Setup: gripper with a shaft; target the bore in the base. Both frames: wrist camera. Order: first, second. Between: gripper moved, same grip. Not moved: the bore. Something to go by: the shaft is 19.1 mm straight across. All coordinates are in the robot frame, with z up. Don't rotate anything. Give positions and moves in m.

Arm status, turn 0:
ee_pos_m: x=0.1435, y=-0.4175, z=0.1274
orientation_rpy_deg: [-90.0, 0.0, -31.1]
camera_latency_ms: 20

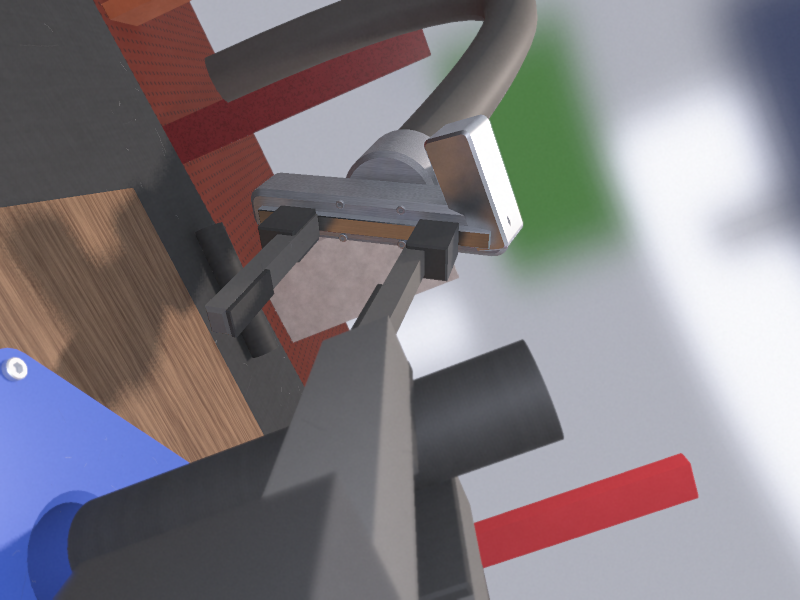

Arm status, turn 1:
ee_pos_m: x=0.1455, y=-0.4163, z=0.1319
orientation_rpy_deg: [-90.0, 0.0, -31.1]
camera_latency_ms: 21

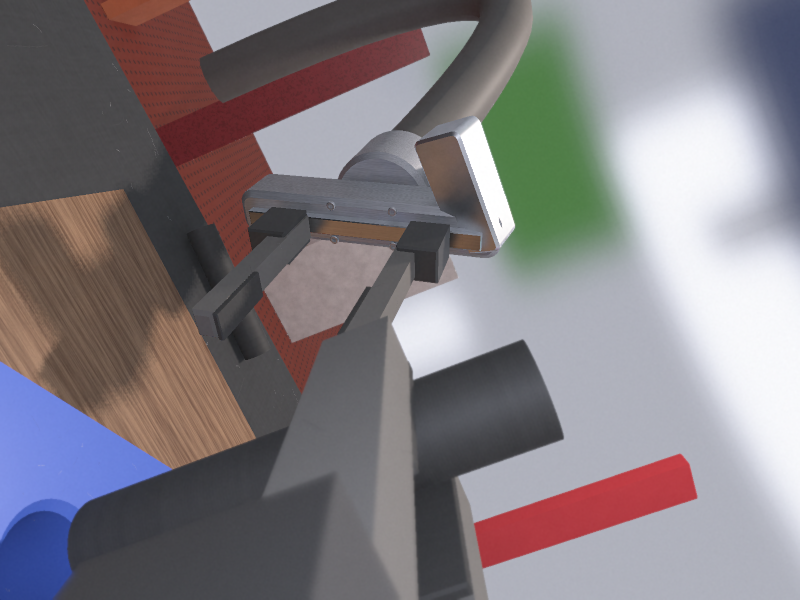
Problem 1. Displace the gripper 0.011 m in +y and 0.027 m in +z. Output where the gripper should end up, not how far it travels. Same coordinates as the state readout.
x=0.1455, y=-0.4053, z=0.1589
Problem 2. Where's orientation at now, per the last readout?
[-90.0, 0.0, -31.1]
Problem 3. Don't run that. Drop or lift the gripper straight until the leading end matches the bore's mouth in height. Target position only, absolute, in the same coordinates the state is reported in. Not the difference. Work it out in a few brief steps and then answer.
Now at x=0.1455, y=-0.4163, z=0.1319
Move by x=0.0000, y=0.0000, z=-0.0121
x: 0.1455 + 0.0000 = 0.1455
y: -0.4163 + 0.0000 = -0.4163
z: 0.1319 - 0.0121 = 0.1198
So: x=0.1455, y=-0.4163, z=0.1198
